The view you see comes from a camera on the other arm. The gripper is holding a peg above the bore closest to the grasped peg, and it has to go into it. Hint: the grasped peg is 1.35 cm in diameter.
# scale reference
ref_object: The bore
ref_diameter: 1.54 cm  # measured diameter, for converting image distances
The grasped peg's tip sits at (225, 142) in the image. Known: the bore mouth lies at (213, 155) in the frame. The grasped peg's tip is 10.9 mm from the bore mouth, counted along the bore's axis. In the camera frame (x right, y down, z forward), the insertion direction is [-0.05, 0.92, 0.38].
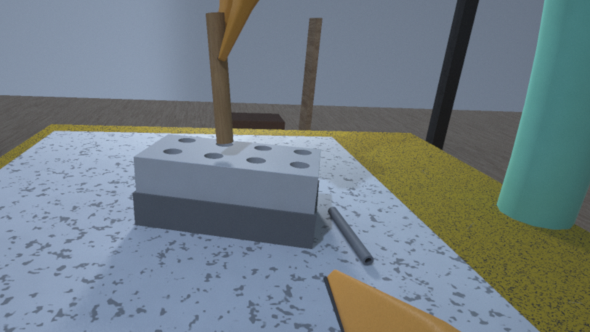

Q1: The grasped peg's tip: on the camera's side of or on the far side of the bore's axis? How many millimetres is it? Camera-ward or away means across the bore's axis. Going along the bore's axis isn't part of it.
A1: Can't tell exactly from this view: somewhere between 0.0 mm and 11.0 mm to the far side. A closer look or another angle would help.

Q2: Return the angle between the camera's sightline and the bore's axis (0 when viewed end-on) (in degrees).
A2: 71.7°

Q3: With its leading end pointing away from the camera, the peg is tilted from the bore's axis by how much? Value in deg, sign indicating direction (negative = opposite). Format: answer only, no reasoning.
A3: -4.8

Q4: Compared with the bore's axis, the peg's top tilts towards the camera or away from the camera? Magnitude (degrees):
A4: Away, 4.8°

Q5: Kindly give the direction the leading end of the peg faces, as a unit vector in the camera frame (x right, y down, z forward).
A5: [0.05, 0.95, 0.32]

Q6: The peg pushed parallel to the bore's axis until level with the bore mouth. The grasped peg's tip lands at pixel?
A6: (224, 155)

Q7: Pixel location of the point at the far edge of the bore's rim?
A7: (213, 152)

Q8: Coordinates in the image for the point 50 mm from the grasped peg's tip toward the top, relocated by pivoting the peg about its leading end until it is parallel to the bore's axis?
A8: (226, 76)

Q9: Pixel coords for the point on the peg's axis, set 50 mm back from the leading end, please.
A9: (219, 76)

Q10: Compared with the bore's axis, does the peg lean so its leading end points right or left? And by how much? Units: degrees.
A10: Right, 5.6°

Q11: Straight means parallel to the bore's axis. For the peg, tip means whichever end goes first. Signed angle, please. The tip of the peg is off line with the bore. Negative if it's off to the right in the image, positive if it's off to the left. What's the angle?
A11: -5.6°

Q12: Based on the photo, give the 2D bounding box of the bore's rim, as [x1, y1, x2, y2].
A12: [204, 152, 223, 158]

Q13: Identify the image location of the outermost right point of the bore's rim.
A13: (223, 156)
